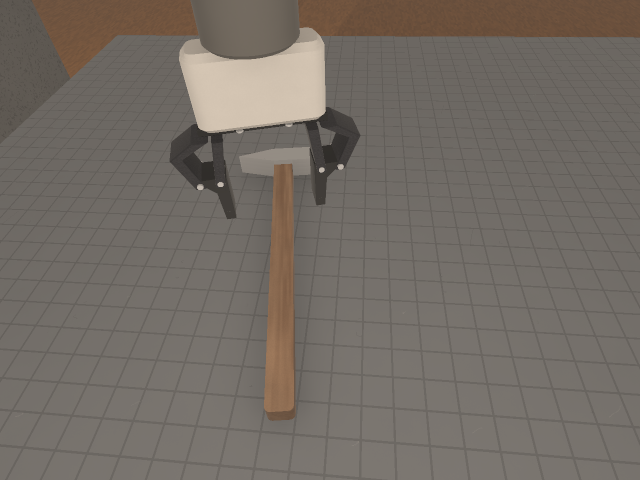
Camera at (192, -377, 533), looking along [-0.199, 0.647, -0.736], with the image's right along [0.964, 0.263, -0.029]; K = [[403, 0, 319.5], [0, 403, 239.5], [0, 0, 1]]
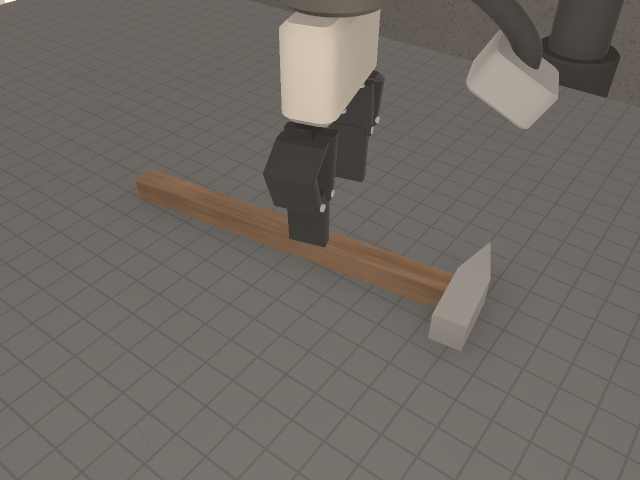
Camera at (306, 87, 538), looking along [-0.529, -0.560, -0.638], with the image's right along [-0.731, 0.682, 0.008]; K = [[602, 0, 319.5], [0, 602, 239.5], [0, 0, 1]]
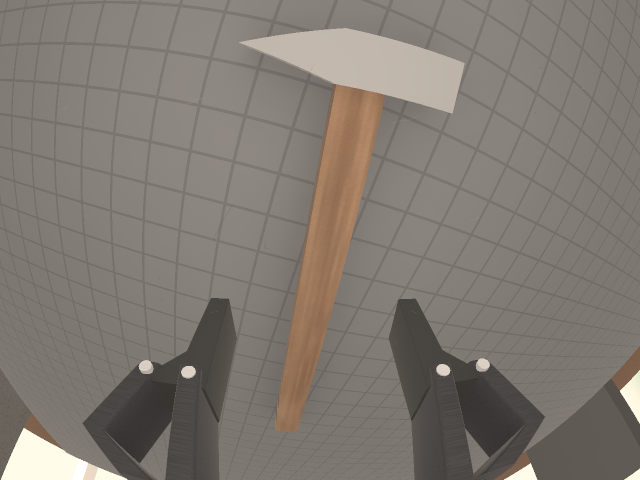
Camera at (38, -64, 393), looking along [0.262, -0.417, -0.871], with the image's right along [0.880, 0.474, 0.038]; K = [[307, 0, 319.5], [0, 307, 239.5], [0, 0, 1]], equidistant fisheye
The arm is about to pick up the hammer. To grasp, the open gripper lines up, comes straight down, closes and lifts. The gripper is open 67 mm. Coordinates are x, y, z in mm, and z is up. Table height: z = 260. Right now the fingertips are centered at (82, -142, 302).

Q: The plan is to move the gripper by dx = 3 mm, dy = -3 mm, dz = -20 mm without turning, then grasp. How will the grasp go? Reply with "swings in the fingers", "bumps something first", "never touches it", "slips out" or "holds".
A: never touches it

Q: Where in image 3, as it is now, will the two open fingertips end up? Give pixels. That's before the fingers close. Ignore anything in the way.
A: (243, 296) and (384, 296)

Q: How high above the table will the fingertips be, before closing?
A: 22 mm

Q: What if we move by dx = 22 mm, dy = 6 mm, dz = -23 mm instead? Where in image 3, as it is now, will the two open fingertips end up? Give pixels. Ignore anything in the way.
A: (289, 295) and (423, 294)

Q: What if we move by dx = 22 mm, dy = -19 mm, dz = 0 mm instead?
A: (264, 362) and (404, 359)

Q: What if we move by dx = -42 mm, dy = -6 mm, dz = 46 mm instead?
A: (90, 375) and (294, 401)
